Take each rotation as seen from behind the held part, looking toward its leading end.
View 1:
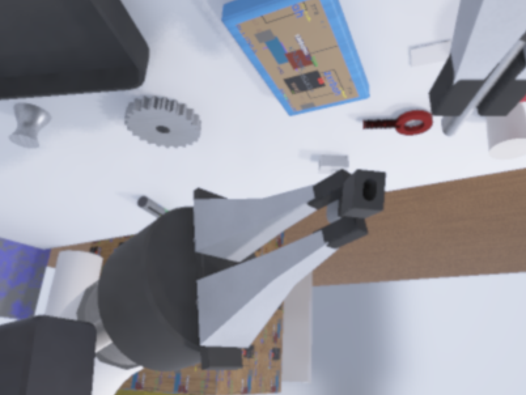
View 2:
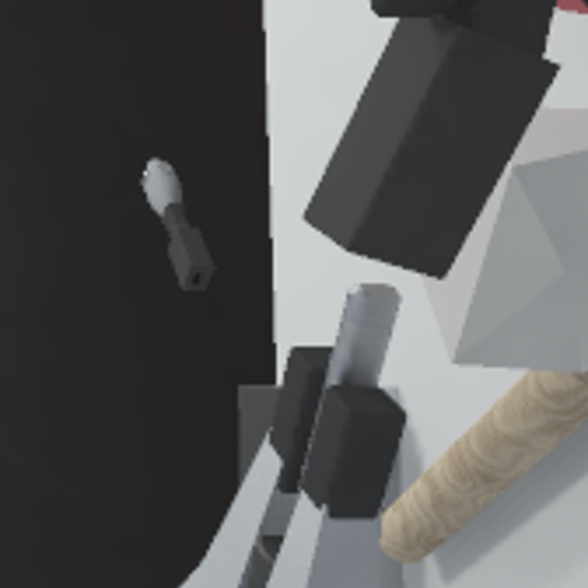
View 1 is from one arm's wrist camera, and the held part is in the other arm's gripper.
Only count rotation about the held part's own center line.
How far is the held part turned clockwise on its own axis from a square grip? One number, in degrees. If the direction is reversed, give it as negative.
-15
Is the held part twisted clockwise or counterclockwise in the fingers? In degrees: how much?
15 deg counterclockwise
